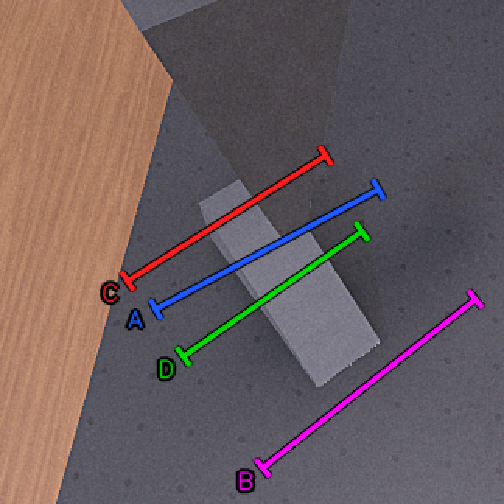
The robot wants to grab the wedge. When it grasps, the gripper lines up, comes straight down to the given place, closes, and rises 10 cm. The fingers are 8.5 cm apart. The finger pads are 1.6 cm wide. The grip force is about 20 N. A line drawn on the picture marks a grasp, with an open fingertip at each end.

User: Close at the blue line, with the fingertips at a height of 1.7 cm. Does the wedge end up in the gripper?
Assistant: Yes
